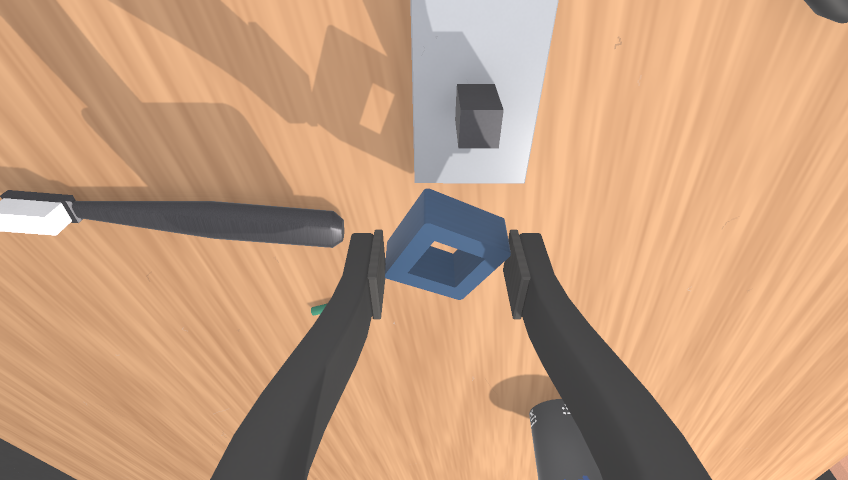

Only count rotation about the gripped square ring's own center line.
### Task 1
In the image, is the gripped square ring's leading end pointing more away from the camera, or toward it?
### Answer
away

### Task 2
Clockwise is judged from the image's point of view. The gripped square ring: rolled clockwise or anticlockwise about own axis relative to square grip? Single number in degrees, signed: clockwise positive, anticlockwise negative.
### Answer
+28
